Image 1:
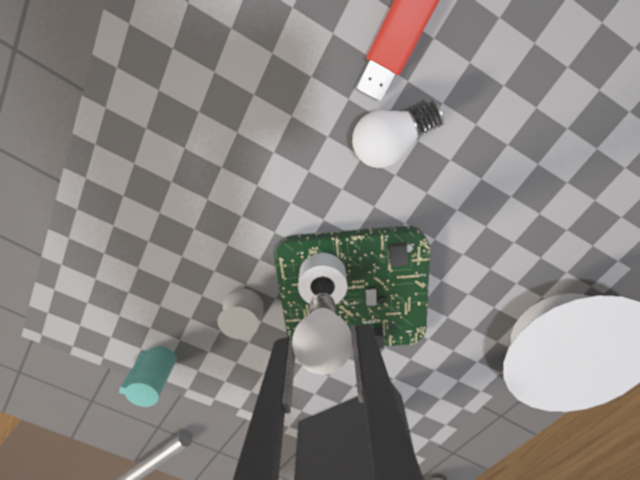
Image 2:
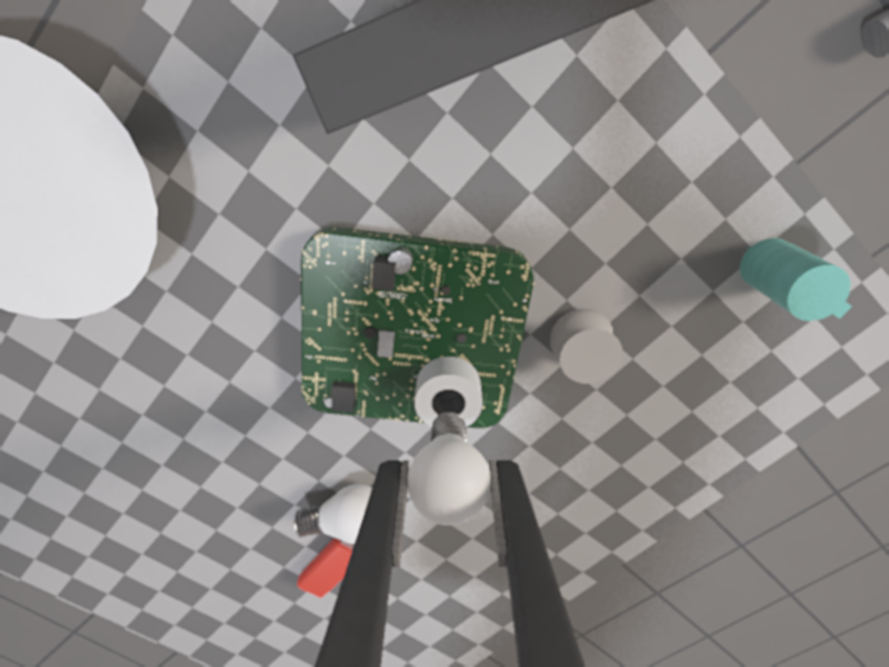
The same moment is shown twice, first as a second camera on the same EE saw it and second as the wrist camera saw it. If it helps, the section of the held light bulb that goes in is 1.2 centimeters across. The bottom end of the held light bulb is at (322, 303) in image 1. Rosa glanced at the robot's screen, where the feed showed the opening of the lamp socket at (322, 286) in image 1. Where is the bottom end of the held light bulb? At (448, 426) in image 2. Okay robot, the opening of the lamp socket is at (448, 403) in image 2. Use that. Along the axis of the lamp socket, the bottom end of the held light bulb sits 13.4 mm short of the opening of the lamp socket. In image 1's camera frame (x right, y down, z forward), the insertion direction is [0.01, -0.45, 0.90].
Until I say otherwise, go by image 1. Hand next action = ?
It's lined up and straight, so push it straight in.
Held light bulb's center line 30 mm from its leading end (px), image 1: (322, 348)
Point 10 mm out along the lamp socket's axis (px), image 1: (322, 298)
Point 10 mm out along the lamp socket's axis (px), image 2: (448, 420)
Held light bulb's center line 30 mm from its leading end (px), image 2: (449, 489)
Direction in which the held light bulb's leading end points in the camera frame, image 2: [0.01, -0.44, 0.90]
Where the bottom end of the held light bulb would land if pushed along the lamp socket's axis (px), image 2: (448, 403)
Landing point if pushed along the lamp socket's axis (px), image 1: (322, 287)
